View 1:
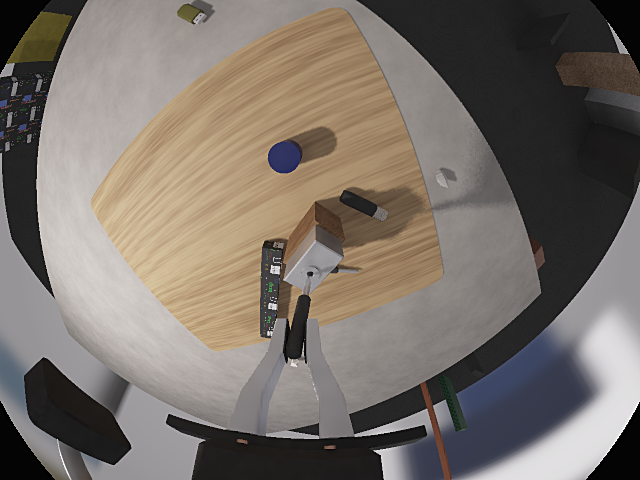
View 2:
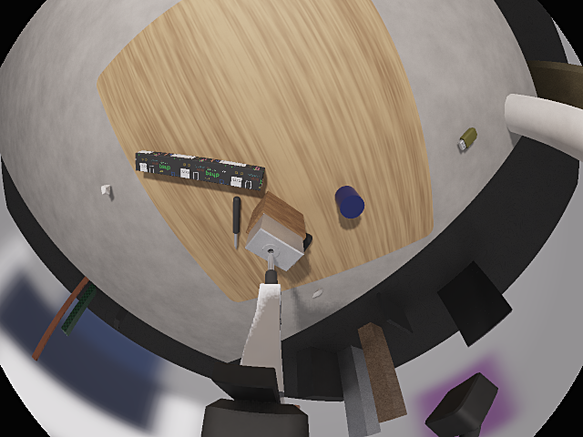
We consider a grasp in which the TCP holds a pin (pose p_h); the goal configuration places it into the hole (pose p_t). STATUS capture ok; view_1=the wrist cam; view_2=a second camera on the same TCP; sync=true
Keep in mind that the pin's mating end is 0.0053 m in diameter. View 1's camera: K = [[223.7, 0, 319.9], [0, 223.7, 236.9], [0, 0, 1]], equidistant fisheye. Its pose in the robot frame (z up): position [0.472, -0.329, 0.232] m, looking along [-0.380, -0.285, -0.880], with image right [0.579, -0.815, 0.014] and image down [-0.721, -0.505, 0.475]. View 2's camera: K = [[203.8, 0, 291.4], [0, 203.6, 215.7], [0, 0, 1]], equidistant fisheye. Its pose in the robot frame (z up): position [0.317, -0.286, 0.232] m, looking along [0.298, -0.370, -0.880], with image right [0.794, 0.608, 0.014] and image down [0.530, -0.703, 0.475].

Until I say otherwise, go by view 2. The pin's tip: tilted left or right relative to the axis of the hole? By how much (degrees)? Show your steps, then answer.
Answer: Tip at (270, 252)
30 mm back along its center line: (271, 273)
If it were straight, that would be at (267, 276)
The difference has a component of 3.0 px right
At about 1.26 px/mm, that's 3.0 / 1.26 = 2.4 mm
Its tail end leans asin(2.4 / 30) = 5° that way, so its tip points left
Answer: left, 5°

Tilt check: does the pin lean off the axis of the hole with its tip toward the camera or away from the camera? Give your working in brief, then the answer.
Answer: Tip at (270, 252)
30 mm back along its center line: (271, 273)
If it were straight, that would be at (267, 276)
The difference has a component of 2.4 px toward the camera
At about 0.87 px/mm, that's 2.4 / 0.87 = 2.8 mm
Its tail end leans asin(2.8 / 30) = 5° that way, so its tip points away from the camera
Answer: away

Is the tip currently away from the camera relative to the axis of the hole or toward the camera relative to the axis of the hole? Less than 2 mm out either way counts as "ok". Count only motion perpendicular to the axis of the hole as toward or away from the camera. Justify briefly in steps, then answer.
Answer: View 2: tip at (270, 252), hole at (270, 251)
View 1: tip at (309, 276), hole at (310, 274)
Let g be the gap along the axis, d the offset away from view 2's camera, and s the offset to the right in view 2
s ≈ -0.1 mm
In view 2 it looks 1.1 mm out along the axis: 0.62 g + 0.78 d = 1.1
In view 1 it looks -1.0 mm across the axis (right is positive): 1.0 d + 0.06 s = -1.0
Solving: g = 3.0 mm, d = -1.0 mm
Answer: ok
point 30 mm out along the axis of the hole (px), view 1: (309, 299)
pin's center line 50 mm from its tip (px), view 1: (300, 318)
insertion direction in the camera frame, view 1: [-0.01, -0.47, 0.88]
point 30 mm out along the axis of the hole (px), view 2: (268, 274)
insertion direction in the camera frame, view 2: [-0.01, -0.47, 0.88]
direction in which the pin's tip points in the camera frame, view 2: [-0.11, -0.40, 0.91]
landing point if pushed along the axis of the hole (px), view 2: (270, 250)
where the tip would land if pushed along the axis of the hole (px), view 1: (309, 274)

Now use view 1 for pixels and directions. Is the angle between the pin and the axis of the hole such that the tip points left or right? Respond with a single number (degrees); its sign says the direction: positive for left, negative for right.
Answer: -5

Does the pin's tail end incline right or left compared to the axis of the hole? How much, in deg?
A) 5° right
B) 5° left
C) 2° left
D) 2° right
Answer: B
